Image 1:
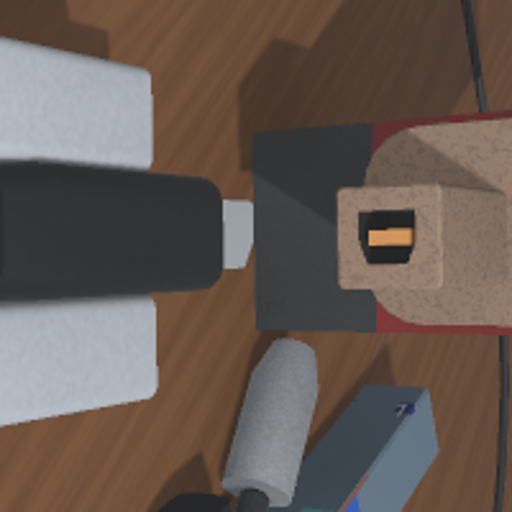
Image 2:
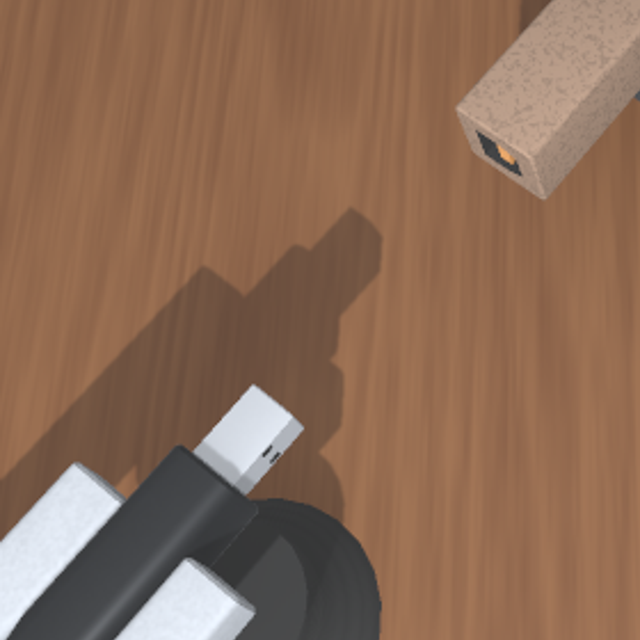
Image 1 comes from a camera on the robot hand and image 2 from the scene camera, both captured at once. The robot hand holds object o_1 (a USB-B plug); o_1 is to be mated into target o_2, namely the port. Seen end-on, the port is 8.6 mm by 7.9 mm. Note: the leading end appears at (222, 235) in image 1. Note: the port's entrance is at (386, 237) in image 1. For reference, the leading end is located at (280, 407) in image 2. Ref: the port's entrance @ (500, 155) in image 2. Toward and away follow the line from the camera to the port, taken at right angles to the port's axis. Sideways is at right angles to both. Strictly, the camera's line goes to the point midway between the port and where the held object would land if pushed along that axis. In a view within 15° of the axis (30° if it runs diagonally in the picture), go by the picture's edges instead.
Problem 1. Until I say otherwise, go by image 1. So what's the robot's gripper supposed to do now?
It's lined up and straight, so guide it straight in.
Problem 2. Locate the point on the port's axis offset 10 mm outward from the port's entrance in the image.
(359, 236)
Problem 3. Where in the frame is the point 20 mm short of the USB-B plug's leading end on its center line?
(123, 234)
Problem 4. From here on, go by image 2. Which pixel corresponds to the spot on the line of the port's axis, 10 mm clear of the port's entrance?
(456, 204)
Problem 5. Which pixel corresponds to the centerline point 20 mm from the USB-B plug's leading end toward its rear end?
(178, 523)
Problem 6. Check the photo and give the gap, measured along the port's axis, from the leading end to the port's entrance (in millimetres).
48.1
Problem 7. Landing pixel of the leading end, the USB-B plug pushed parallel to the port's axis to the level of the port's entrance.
(501, 156)
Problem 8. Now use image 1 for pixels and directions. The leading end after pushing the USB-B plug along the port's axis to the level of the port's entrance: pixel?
(386, 238)
